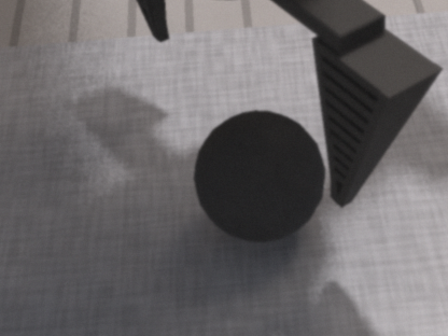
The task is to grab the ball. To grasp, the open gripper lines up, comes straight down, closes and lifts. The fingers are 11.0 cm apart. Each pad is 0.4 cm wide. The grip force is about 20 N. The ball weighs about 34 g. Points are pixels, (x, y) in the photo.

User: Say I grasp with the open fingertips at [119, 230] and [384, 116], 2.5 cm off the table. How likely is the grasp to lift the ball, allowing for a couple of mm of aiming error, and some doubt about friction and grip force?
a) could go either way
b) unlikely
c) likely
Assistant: c
